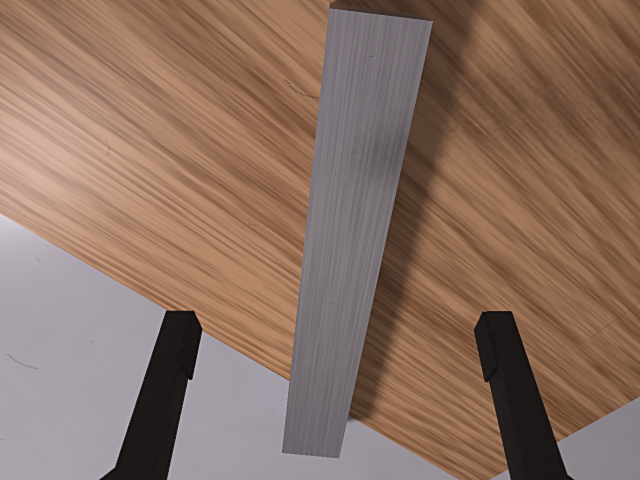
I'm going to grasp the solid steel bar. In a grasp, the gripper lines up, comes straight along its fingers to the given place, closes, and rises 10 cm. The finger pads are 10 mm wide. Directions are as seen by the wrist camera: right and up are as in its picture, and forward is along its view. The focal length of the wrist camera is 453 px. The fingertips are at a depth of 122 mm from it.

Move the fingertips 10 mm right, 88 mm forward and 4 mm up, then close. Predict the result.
It's held firmly, and lifts cleanly.

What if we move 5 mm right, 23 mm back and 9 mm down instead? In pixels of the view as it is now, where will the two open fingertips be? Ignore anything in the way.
[194, 379] and [540, 382]

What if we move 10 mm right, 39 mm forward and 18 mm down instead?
[255, 351] and [467, 353]
